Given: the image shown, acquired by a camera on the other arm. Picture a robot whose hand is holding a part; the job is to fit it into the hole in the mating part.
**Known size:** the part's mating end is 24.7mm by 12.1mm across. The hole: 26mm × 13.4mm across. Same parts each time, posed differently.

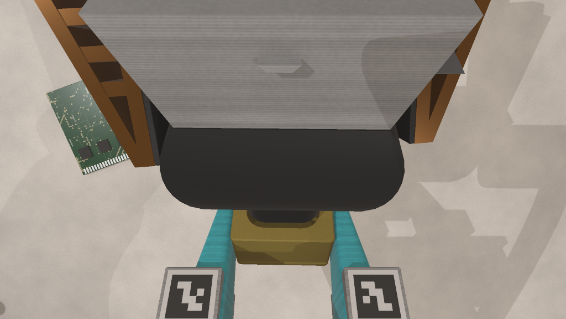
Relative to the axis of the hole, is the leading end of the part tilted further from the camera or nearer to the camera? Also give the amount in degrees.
0°

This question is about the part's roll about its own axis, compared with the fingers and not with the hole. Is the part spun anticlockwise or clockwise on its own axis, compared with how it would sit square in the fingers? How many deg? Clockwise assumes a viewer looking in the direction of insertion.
Clockwise, 7°

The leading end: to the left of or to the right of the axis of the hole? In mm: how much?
0 mm
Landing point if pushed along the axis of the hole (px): [283, 210]

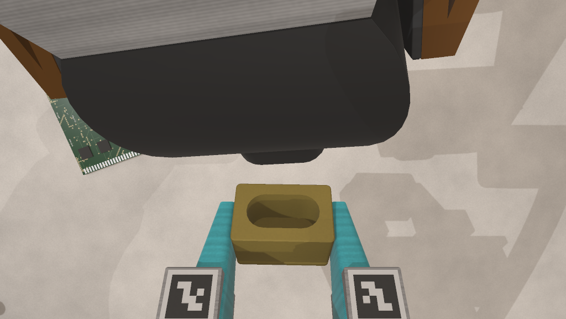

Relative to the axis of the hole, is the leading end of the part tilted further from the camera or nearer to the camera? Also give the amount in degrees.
Further, 12°

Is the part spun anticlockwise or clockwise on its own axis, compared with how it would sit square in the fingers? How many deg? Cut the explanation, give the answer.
0°

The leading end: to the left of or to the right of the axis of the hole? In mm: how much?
0 mm
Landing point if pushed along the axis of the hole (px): [282, 202]

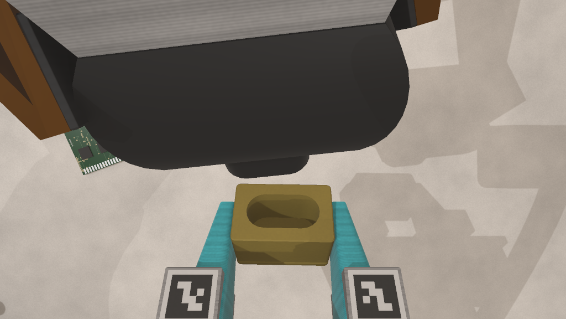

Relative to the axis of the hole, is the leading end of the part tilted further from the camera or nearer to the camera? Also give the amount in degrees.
Further, 7°

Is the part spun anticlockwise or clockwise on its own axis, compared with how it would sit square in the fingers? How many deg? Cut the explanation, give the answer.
Clockwise, 18°

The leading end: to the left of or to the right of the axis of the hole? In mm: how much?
Left, 4 mm
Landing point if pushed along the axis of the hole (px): [270, 205]

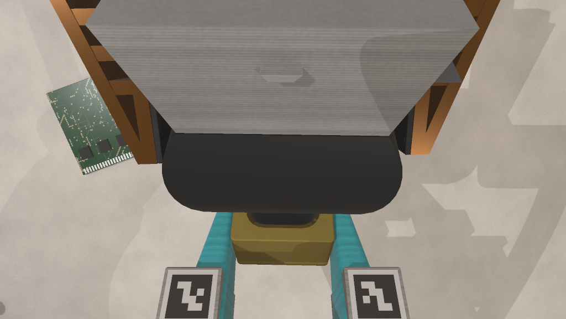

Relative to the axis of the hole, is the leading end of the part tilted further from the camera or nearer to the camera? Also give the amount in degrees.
0°

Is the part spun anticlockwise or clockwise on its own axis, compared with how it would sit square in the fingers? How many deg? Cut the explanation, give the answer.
Clockwise, 4°

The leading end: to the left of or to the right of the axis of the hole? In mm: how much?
0 mm
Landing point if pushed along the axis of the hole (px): [282, 210]

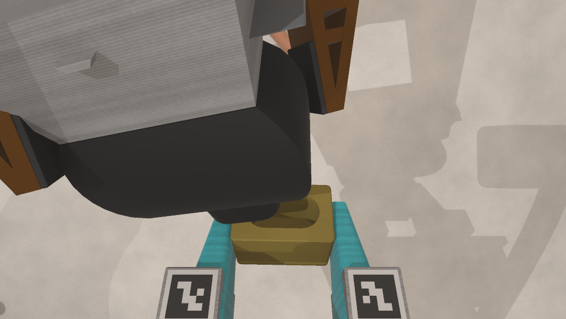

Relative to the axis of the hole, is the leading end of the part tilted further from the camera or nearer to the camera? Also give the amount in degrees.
Nearer, 2°

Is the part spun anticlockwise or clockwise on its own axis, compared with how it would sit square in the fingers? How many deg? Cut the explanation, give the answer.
Clockwise, 24°

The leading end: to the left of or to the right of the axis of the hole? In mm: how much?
Left, 12 mm
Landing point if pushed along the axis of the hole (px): [248, 215]

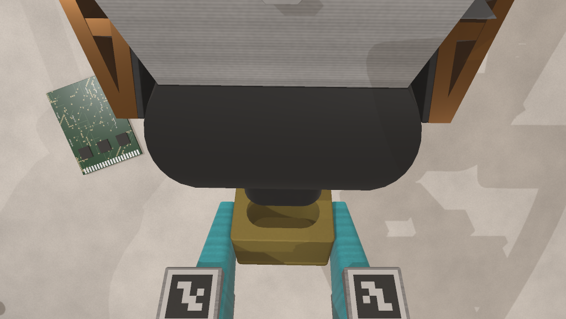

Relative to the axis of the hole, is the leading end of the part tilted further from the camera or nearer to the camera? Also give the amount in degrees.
0°

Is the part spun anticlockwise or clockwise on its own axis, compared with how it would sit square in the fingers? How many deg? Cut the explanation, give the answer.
0°

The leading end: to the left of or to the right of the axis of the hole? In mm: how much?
0 mm
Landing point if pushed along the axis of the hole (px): [283, 210]
